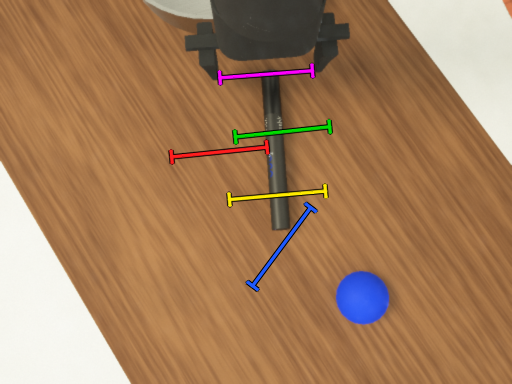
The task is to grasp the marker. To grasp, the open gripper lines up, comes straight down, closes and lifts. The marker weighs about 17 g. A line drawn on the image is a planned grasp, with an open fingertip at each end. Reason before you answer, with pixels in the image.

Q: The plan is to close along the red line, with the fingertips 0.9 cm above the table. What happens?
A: Open fingertips: (171, 156) and (266, 147)
Way in: a finger hits the marker at (272, 151).
Answer: A finger hits the marker on the way in.
